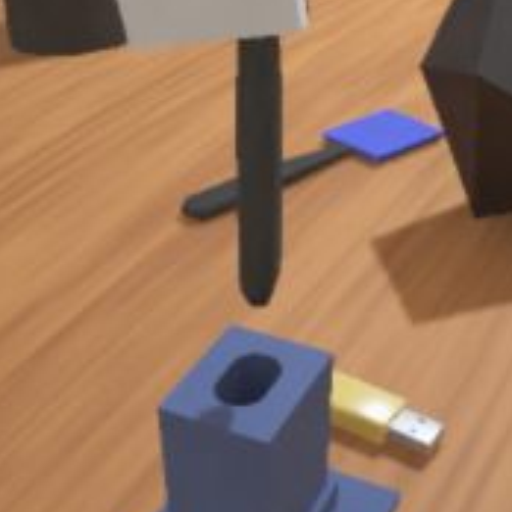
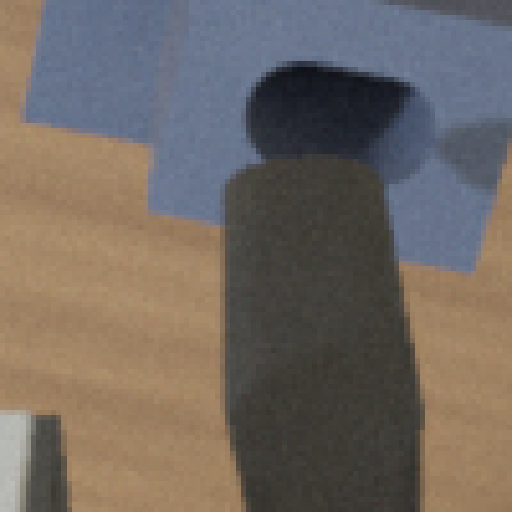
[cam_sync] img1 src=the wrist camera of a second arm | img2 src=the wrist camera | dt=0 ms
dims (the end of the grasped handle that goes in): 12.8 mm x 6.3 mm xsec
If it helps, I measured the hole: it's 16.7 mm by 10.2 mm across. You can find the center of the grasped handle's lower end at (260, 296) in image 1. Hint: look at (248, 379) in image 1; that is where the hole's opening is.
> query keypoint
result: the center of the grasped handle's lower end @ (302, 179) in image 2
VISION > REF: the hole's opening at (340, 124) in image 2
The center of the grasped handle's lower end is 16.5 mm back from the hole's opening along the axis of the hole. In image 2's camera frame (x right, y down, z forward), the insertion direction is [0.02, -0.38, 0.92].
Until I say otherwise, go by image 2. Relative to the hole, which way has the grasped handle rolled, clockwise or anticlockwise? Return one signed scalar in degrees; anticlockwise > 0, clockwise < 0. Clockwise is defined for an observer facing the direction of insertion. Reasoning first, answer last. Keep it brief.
Across its leading end, its midline runs from (253, 181) to (350, 177)
Matched to the hole, that would run from (254, 170) to (349, 188)
So it's rolled about 14° anticlockwise
Answer: 14
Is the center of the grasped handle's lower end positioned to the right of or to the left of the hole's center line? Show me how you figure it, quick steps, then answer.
Leading end at (302, 179), hole at (340, 124)
Gap along the axis ≈ 16.5 mm
Pushed straight in, it lands at (295, 107)
Its miss has a component of 43.1 px to the left
Scale that way ≈ 11.73 px/mm
Offset = 43.1 / 11.73 = 3.7 mm
Answer: Left
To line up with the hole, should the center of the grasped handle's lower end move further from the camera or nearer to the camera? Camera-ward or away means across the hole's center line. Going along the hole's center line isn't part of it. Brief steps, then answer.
Image 2: leading end at (302, 179), hole at (340, 124)
Image 1: leading end at (260, 296), hole at (248, 379)
Let g be the gap along the axis, d the offset away from image 2's camera, and s the offset to the right in image 2
s ≈ -3.7 mm
In image 2 it looks 3.9 mm out along the axis: 0.36 g + 0.93 d + 0.02 s = 3.9
In image 1 it looks 15.0 mm out along the axis: 0.78 g + 0.09 d - 0.62 s = 15.0
Solving: g = 16.5 mm, d = -2.1 mm
Answer: Further
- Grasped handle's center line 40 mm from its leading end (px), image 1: (259, 90)
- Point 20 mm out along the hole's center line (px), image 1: (246, 290)
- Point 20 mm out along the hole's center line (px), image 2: (353, 215)
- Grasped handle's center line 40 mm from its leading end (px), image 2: (324, 416)
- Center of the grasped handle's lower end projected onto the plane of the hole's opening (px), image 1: (261, 367)
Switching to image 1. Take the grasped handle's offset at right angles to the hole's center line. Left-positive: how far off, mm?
-2.5 mm
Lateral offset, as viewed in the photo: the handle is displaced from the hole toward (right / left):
Right
